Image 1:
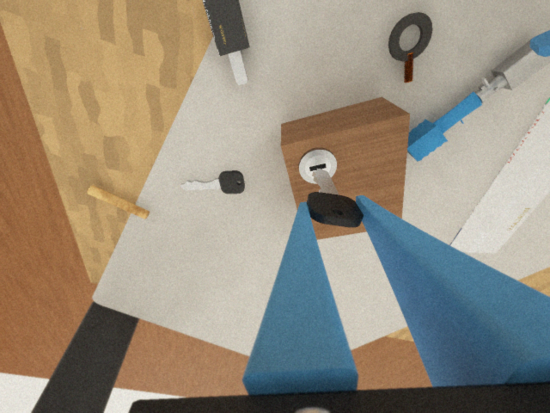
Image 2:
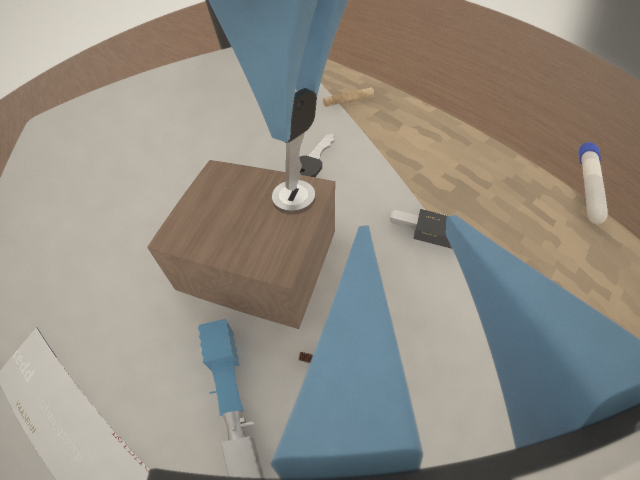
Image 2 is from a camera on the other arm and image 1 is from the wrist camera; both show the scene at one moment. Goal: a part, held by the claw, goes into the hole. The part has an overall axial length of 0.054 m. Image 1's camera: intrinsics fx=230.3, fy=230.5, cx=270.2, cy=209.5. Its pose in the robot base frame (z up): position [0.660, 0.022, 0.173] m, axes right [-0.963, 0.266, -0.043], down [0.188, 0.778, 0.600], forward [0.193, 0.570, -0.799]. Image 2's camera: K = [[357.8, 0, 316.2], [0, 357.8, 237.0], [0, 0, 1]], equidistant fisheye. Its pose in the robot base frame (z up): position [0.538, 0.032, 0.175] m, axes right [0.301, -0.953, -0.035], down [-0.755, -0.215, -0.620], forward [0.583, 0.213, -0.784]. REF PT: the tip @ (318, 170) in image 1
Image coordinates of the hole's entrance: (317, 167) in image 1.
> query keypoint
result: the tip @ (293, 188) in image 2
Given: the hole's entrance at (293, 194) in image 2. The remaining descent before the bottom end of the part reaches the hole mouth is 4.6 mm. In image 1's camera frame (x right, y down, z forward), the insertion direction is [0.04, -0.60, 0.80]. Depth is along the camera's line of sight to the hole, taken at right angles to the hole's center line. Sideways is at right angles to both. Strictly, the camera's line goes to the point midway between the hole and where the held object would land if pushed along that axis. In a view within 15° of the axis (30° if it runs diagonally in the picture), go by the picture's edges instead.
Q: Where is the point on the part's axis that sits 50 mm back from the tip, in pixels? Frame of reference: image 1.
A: (336, 215)
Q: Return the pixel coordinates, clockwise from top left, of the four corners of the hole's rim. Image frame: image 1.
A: (309, 166), (325, 163), (326, 167), (310, 171)
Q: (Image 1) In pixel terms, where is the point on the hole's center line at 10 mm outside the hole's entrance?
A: (320, 175)
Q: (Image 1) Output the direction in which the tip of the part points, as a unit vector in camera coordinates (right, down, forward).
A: [0.05, -0.49, 0.87]
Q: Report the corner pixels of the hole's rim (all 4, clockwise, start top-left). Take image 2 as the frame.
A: (293, 187), (299, 188), (293, 201), (287, 200)
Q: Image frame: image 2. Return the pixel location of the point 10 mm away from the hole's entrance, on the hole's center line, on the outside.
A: (291, 179)
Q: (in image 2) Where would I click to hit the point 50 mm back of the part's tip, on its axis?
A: (297, 103)
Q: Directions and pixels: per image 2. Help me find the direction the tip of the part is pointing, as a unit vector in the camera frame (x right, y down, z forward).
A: [-0.08, 0.56, 0.82]
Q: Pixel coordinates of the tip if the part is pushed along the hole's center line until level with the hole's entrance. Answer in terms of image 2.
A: (293, 194)
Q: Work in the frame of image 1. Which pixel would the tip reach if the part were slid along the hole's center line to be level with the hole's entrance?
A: (317, 167)
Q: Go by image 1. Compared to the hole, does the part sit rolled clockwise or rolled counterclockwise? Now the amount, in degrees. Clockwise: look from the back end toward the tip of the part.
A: Clockwise, 23 degrees
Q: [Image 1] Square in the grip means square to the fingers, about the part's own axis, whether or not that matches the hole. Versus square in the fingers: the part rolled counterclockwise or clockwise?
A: Clockwise
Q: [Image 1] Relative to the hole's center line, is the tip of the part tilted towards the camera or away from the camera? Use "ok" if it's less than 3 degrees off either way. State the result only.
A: Away
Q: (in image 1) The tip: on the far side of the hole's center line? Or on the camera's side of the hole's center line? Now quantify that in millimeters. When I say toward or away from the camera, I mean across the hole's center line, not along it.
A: Camera's side, 0.2 mm
